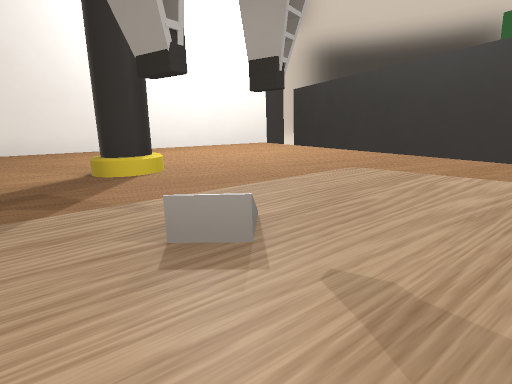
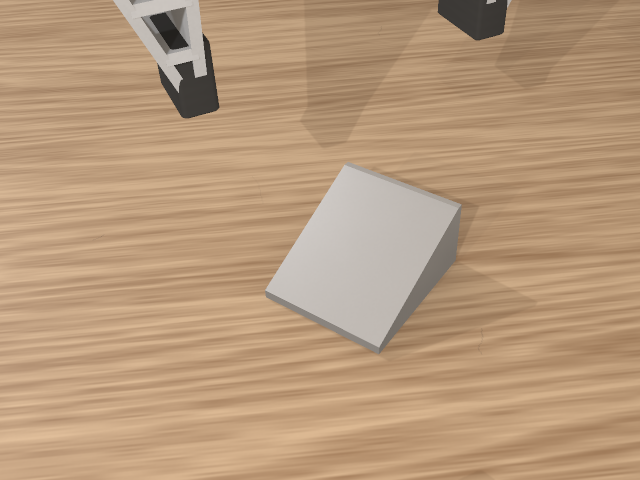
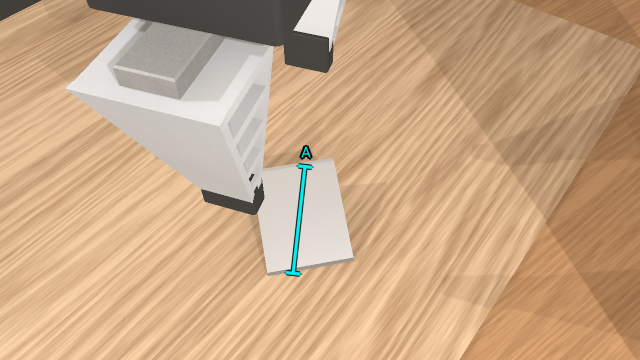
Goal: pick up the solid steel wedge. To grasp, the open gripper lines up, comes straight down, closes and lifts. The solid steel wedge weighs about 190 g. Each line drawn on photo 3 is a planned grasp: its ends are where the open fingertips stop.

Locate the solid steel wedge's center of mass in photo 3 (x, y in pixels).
(299, 209)
